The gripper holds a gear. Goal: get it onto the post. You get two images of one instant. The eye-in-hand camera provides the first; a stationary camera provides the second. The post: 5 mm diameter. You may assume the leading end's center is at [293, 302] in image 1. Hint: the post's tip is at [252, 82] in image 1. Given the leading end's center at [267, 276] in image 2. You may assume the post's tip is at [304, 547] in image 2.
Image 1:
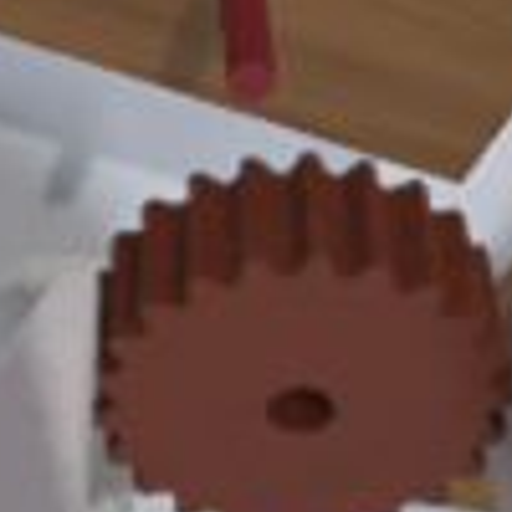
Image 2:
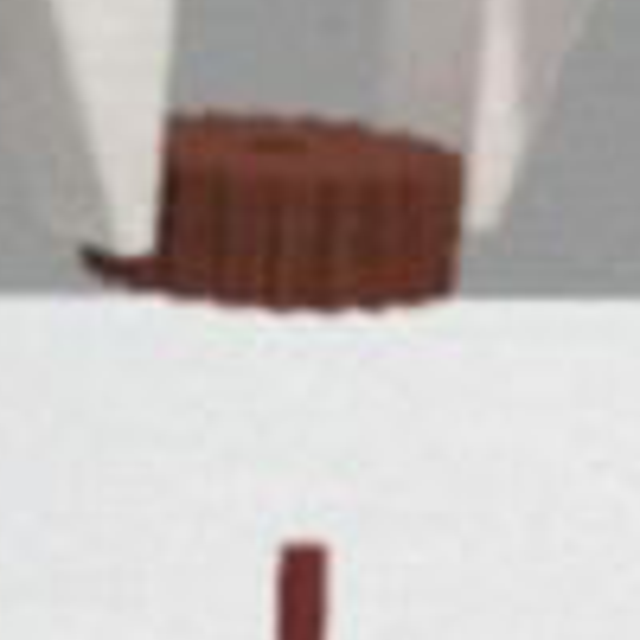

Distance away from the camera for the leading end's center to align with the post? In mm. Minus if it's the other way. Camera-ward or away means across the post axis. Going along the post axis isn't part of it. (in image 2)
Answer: -2.3
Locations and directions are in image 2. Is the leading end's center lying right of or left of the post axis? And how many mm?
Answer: Left, 4.5 mm
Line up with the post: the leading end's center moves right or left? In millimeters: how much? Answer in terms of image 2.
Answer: Right, 4.5 mm
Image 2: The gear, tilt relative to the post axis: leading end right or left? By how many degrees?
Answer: Left, 2 deg
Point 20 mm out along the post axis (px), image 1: [268, 221]
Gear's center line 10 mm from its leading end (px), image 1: [299, 387]
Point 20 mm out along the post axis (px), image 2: [312, 341]
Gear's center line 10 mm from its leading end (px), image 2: [275, 171]
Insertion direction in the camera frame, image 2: [-0.02, 0.97, 0.22]
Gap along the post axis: 25.5 mm
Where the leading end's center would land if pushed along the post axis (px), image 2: [257, 539]
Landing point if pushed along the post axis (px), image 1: [270, 117]
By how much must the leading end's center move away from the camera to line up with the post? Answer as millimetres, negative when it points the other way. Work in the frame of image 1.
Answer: -4.8
